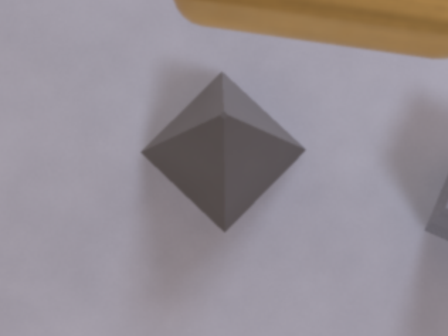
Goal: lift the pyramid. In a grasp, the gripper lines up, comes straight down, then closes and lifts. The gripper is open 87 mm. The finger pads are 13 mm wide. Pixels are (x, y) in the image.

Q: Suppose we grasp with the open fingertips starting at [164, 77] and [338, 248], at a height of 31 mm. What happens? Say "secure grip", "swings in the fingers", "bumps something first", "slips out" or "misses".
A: secure grip
